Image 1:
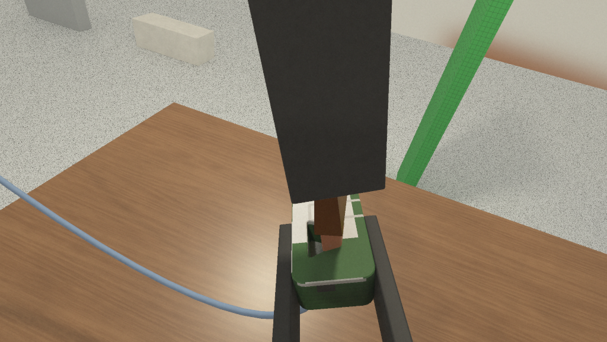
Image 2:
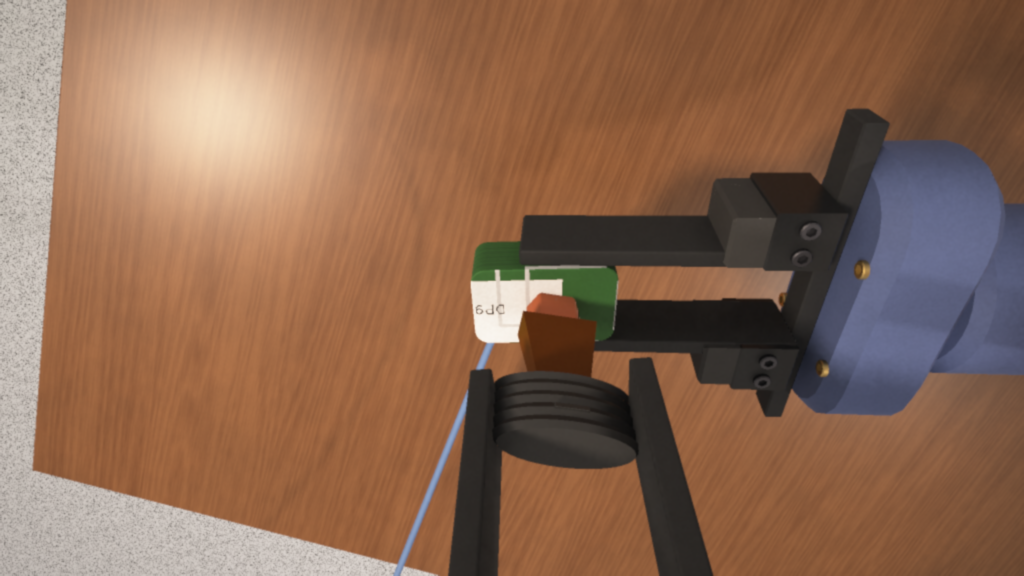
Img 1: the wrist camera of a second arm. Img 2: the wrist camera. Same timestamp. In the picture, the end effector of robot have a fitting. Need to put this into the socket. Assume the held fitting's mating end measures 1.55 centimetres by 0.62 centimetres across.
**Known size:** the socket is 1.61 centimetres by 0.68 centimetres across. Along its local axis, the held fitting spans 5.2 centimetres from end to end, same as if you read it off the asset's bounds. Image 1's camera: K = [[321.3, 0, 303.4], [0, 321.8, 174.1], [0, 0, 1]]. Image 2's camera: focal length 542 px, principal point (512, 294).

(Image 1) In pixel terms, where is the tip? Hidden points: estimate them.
(334, 234)
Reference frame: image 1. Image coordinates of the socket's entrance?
(316, 237)
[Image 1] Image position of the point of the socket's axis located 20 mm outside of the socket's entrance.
(310, 194)
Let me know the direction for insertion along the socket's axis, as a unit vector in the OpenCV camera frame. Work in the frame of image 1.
[0.12, 0.77, 0.62]
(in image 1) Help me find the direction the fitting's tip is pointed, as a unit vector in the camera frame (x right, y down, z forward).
[0.12, 0.77, 0.62]
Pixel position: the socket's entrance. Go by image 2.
(555, 319)
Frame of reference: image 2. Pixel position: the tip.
(554, 302)
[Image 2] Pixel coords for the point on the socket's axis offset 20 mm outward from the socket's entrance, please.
(559, 366)
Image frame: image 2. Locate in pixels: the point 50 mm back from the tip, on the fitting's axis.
(566, 442)
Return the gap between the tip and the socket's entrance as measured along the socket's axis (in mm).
0 mm
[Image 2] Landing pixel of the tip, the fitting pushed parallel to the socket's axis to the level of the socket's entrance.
(554, 302)
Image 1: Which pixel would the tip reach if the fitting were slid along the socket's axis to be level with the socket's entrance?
(334, 234)
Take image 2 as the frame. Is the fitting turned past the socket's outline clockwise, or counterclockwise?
clockwise
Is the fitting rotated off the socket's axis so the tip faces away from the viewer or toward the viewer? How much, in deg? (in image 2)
0°
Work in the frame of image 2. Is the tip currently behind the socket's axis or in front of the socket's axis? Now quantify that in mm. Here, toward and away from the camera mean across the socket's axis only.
in front, 6 mm
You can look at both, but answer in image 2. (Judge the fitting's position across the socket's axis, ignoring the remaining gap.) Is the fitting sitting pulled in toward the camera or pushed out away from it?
Pulled in toward the camera, 6 mm.
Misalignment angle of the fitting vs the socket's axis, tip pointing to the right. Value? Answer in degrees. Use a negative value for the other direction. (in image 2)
0
